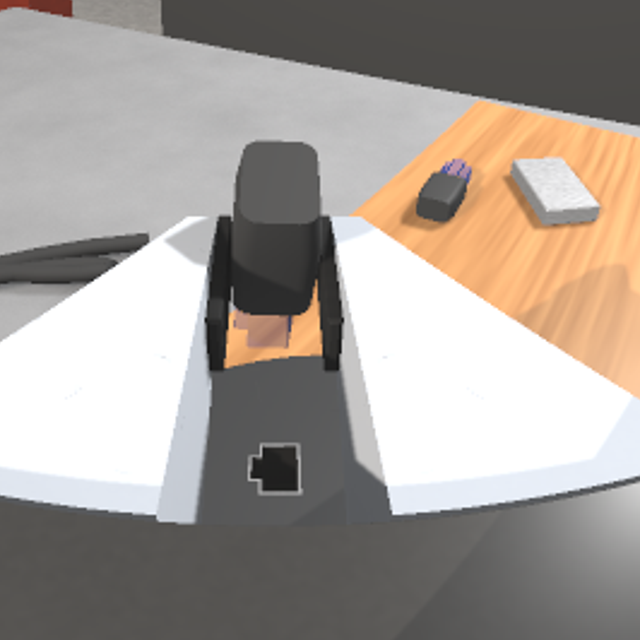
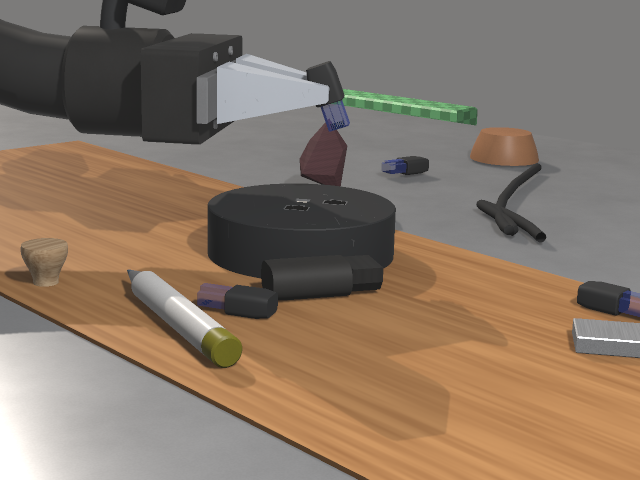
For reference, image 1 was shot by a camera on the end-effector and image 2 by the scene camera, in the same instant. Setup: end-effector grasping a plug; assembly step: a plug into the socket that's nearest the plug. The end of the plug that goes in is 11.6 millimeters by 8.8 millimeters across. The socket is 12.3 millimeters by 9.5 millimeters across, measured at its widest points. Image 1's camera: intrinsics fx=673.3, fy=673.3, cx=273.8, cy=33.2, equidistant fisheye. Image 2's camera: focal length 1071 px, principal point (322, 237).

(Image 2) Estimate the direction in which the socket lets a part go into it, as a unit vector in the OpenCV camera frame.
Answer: [-0.03, 0.96, 0.27]
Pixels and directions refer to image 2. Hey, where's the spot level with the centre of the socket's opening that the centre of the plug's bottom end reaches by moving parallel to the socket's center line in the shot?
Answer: (337, 201)
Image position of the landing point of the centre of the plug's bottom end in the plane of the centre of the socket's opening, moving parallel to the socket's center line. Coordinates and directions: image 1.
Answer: (269, 464)
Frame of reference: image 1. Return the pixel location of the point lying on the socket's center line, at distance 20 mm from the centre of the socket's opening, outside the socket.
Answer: (280, 408)
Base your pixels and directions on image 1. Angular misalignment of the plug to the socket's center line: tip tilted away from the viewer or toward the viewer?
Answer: Away
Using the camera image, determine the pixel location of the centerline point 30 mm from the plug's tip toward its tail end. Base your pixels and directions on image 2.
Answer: (322, 76)
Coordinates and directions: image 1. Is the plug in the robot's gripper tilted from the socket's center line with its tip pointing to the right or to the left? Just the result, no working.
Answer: Left
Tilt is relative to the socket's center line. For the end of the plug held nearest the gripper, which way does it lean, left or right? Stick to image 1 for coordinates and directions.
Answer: right
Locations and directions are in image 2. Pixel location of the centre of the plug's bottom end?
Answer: (339, 127)
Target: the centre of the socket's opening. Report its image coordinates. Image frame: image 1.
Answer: (279, 468)
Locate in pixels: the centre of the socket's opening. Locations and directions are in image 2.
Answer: (334, 202)
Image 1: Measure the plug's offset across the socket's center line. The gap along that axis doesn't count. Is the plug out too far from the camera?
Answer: Yes
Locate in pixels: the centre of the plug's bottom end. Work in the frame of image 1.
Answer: (267, 317)
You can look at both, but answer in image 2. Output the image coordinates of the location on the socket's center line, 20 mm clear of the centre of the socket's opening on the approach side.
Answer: (336, 167)
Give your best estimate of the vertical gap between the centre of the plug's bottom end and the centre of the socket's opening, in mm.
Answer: 42.3 mm
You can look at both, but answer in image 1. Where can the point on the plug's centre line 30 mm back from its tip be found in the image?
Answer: (277, 210)
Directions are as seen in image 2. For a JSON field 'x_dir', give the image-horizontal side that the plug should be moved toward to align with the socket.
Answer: left
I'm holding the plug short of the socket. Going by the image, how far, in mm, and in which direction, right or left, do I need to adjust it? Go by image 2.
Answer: 1.3 mm, left
